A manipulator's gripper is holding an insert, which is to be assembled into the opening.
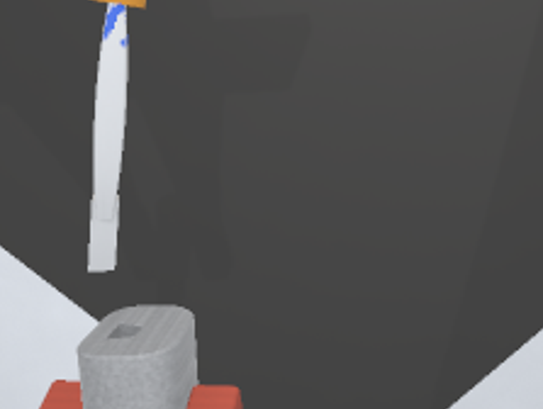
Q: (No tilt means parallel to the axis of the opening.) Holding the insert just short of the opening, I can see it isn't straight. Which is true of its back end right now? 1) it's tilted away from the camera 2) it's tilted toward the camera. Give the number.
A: 2

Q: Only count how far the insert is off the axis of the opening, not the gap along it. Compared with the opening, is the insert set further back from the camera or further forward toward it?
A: Further back

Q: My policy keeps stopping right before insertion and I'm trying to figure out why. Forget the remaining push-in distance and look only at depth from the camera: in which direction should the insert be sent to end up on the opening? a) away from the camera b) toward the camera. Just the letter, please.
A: b

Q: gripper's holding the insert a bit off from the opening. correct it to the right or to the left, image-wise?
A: to the right

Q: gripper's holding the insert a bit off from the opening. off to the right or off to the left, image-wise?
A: to the left

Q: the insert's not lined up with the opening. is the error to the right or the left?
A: to the left

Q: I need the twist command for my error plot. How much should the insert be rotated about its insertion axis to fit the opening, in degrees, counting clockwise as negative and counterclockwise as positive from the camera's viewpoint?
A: -17°

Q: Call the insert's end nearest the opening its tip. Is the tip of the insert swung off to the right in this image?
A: No.

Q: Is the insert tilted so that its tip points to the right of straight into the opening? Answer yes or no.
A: no
